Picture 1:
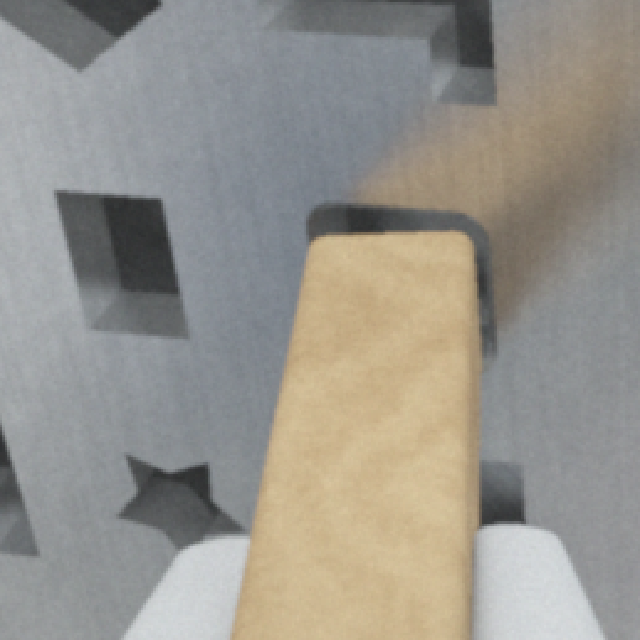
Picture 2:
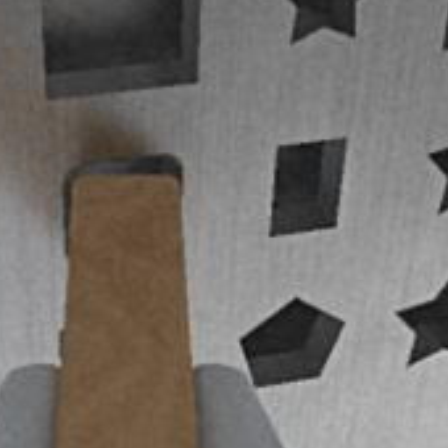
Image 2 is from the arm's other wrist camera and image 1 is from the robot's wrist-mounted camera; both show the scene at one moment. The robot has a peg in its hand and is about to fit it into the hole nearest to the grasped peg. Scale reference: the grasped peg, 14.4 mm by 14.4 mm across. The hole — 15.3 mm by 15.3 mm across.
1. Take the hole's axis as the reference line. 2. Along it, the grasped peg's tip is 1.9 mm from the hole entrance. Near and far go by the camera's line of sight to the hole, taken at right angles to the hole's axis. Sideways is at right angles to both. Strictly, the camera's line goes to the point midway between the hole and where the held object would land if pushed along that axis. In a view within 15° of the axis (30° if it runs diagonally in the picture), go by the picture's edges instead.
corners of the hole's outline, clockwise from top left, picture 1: [312, 208], [479, 221], [490, 370], [332, 355]
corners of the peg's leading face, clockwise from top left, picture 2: [78, 177], [175, 177], [172, 258], [80, 258]
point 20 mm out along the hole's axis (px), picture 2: [162, 292]
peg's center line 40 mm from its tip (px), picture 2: [126, 410]
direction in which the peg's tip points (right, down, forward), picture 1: [-0.05, -0.59, 0.81]

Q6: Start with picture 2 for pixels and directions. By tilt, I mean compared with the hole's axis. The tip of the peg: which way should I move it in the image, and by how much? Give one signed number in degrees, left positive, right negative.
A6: 14°

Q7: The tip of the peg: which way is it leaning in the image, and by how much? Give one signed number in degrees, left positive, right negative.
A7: -14°
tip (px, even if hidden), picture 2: [126, 218]
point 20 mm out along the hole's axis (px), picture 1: [330, 414]
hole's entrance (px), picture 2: [123, 212]
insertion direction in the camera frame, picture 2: [-0.25, -0.59, 0.77]
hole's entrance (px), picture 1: [403, 291]
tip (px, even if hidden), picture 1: [397, 302]
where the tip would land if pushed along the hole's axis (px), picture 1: [403, 292]
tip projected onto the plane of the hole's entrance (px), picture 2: [123, 212]
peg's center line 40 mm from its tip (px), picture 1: [368, 587]
